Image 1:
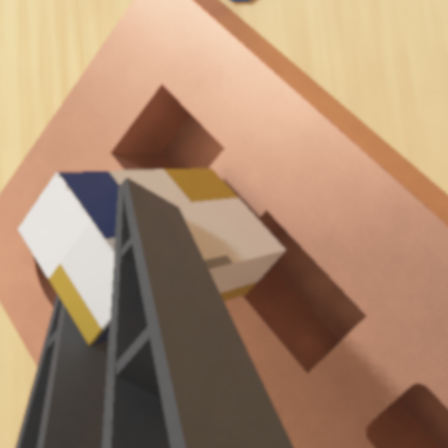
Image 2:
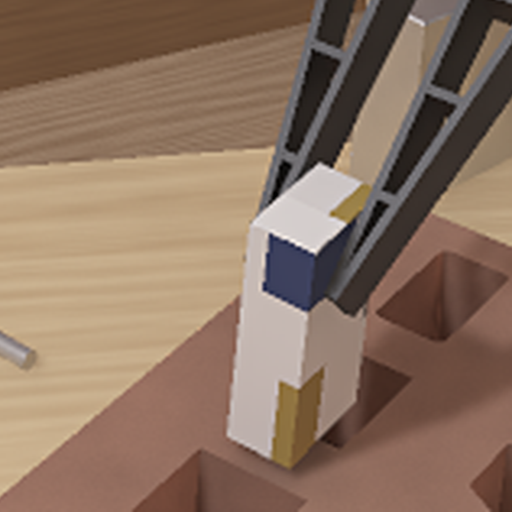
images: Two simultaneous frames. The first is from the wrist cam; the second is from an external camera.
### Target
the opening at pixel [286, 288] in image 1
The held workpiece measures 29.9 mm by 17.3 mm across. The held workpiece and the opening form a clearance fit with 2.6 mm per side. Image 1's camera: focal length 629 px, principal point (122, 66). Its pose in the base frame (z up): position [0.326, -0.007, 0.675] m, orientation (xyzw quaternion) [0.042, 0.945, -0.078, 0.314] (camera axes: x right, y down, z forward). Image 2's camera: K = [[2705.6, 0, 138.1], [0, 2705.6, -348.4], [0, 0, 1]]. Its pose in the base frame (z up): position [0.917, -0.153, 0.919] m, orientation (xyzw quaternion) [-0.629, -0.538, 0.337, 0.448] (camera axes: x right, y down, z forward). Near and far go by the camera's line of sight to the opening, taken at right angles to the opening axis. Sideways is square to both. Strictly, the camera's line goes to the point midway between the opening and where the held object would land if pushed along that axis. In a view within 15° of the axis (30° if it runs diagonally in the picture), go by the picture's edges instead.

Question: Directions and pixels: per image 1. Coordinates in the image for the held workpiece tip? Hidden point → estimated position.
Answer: (228, 229)

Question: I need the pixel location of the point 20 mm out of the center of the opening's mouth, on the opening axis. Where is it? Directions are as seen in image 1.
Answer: (253, 302)

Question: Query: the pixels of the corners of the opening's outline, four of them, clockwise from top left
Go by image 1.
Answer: (266, 209), (366, 315), (307, 374), (217, 265)

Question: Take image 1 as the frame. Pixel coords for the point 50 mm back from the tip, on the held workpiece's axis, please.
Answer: (110, 249)

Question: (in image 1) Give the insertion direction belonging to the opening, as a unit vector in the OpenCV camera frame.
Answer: [0.60, 0.12, 0.79]

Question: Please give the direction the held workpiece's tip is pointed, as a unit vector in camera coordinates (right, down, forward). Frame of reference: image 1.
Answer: [0.64, 0.11, 0.76]

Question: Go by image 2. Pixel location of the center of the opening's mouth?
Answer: (337, 394)

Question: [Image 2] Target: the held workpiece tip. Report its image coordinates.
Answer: (291, 420)

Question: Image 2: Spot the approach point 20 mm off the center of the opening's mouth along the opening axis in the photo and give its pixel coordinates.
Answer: (344, 326)

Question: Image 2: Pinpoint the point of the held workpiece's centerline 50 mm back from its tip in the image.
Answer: (312, 248)

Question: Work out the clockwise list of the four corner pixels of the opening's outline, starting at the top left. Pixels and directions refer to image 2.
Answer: (260, 411), (335, 342), (413, 378), (340, 449)

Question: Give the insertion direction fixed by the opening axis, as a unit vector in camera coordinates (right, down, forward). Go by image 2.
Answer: [-0.06, 0.93, 0.37]

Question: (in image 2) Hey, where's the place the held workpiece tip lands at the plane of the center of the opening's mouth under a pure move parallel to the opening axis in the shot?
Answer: (290, 435)

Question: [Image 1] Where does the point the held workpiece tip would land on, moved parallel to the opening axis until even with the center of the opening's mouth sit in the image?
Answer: (236, 228)

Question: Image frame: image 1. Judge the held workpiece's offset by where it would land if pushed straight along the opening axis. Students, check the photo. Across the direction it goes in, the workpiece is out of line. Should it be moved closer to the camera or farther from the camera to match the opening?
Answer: Closer

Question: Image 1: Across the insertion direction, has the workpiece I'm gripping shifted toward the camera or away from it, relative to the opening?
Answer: It has shifted away from the camera.

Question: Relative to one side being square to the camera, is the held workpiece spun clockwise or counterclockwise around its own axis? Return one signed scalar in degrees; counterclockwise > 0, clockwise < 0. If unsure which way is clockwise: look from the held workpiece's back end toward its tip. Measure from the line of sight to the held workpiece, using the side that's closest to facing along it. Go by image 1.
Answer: 34

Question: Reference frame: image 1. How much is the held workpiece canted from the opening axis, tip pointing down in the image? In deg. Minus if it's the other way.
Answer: 1

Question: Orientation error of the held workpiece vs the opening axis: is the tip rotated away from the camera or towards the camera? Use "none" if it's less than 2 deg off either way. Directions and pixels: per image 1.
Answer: towards

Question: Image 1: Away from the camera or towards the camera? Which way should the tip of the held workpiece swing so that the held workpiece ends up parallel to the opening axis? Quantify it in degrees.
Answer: away, 3 deg

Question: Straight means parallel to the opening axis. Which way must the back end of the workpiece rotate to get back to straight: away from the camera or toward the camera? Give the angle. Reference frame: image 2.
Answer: Away from the camera, 3°

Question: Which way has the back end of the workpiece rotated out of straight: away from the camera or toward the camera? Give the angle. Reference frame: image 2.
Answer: Toward the camera, 3°
